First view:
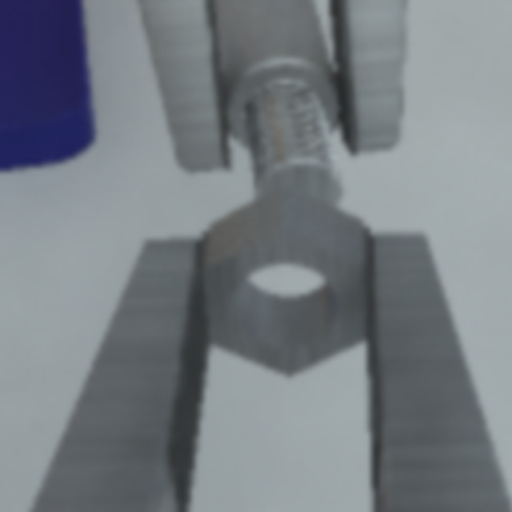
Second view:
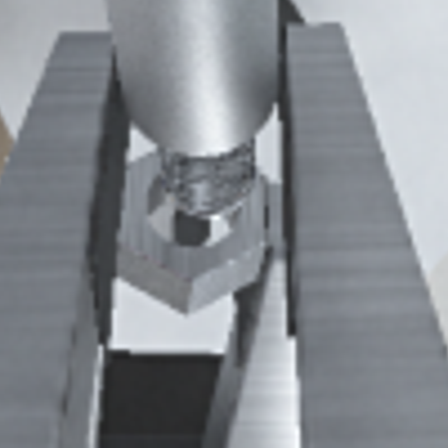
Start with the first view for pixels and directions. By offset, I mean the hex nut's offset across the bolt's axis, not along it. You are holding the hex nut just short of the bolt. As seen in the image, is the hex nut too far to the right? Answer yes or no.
No
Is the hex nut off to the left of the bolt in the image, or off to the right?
It's off to the left.
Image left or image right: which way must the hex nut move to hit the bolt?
Image right
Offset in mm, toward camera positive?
-1.1 mm
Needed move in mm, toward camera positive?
1.1 mm
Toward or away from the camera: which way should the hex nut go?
Toward the camera
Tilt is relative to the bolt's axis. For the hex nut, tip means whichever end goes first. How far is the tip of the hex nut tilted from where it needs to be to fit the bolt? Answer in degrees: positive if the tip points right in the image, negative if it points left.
+7°
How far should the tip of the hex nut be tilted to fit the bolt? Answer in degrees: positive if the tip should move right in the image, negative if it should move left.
-7°
